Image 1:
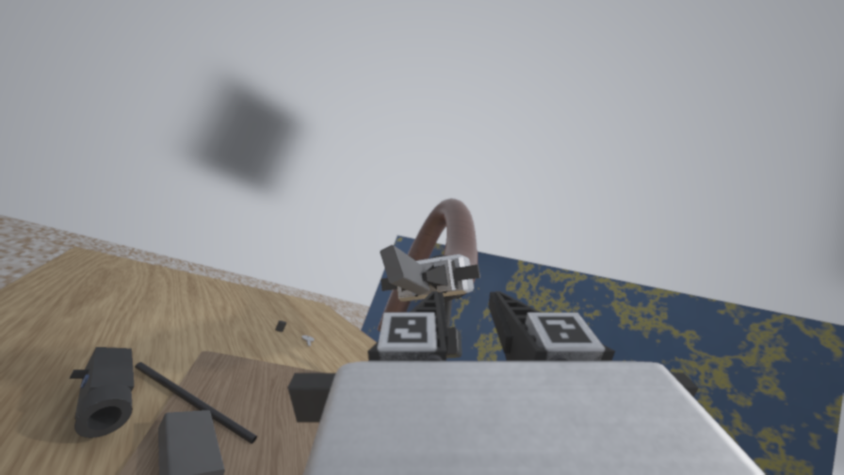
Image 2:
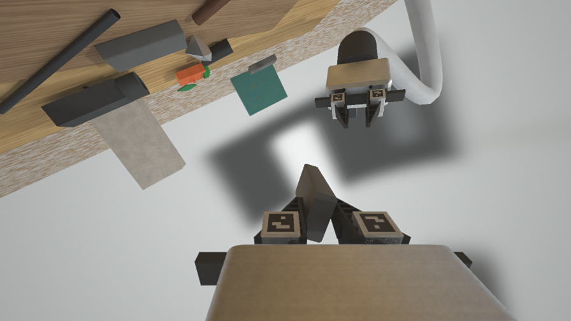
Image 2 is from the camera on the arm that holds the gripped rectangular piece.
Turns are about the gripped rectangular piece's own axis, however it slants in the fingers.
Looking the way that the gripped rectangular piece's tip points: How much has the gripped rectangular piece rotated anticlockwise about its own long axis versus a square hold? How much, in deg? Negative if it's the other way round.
-17
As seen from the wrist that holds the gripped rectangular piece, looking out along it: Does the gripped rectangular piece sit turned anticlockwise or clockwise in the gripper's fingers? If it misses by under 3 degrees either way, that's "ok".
Clockwise
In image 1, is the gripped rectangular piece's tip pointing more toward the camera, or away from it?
Toward
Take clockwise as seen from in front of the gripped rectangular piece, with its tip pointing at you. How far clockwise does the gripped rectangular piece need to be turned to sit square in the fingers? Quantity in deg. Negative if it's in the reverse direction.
17
